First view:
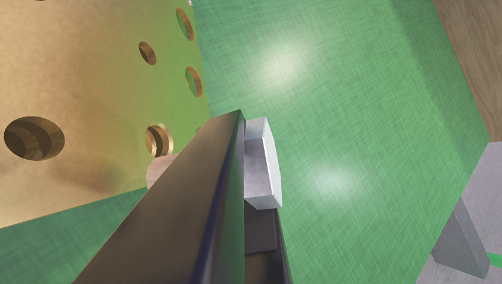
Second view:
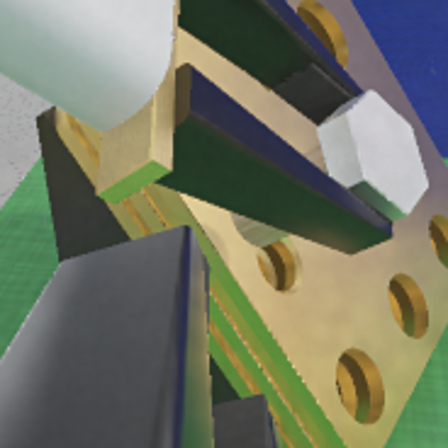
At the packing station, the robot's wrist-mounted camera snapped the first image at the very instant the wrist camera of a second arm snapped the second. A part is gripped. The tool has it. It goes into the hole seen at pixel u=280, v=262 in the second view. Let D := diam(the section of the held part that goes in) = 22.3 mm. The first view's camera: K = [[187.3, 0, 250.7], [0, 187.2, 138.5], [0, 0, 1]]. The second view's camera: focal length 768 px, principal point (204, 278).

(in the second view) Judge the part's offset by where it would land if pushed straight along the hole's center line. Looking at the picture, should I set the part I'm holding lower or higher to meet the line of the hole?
lower

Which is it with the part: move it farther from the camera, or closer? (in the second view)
Move it farther from the camera, 28.8 mm.

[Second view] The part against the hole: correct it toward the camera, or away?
away
